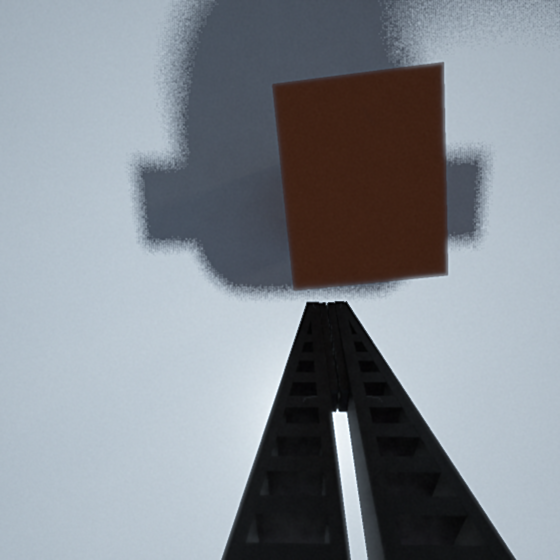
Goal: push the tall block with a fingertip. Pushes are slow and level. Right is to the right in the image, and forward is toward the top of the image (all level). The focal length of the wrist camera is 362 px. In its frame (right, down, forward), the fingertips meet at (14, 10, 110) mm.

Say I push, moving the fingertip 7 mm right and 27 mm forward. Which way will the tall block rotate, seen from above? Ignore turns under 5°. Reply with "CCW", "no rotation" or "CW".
CCW

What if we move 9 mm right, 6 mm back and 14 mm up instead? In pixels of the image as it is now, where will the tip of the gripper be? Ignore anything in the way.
(365, 347)
